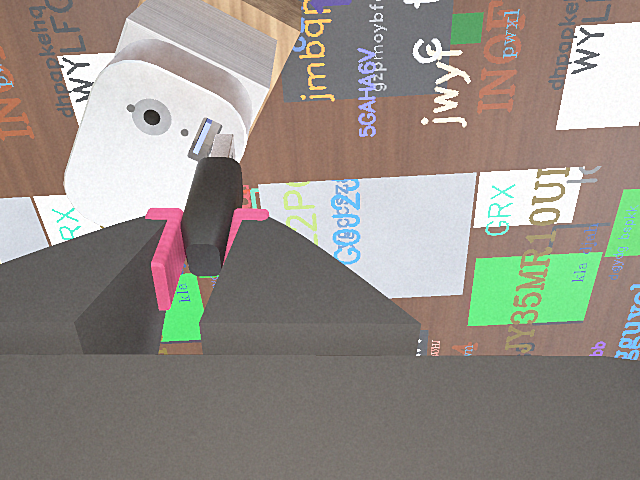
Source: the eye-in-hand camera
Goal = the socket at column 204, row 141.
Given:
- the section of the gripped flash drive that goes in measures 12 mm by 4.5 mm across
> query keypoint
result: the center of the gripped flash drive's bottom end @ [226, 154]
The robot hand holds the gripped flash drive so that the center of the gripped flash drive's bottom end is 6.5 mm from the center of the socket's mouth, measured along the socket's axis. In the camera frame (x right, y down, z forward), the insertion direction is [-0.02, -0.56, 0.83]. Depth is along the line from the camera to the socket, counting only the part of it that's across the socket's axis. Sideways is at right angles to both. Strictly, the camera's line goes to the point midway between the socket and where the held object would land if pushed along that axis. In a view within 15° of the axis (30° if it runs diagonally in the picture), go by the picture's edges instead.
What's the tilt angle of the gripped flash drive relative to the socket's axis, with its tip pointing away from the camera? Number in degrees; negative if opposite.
-6

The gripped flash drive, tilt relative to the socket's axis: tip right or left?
left

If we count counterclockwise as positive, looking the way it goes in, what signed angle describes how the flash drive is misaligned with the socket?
27°

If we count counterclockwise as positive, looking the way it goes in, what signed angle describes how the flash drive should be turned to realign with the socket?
-27°

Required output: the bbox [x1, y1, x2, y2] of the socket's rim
[186, 116, 223, 165]

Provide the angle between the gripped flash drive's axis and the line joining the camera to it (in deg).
33

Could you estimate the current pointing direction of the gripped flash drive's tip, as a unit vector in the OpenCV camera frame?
[-0.01, -0.65, 0.76]

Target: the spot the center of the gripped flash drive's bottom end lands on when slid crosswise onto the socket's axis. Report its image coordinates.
[200, 152]

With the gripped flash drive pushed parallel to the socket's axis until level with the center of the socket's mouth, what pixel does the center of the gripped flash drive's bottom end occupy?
[229, 143]

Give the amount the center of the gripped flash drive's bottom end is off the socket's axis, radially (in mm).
6.5
